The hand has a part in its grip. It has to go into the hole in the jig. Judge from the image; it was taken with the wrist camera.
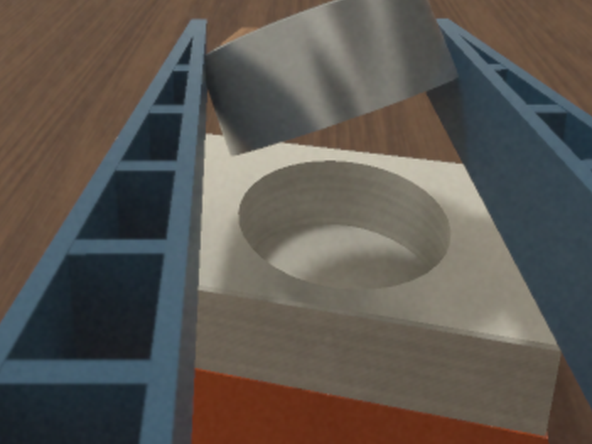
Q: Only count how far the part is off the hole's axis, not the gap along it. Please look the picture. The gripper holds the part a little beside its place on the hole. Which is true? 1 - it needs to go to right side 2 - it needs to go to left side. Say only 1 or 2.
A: 1
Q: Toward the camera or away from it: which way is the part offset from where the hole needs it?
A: Toward
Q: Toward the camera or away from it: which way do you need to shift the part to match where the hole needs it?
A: Away
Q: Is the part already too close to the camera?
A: Yes
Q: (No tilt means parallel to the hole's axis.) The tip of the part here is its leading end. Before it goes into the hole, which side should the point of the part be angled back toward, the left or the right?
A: It should be angled back toward the left.
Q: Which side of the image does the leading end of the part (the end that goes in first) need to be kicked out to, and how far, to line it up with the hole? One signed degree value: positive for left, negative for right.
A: 24°
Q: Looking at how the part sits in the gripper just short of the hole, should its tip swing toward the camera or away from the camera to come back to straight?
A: Its tip should swing 25° away from the camera.
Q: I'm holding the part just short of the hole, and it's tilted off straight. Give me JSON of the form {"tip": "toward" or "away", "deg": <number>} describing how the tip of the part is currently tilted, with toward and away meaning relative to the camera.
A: {"tip": "toward", "deg": 25}
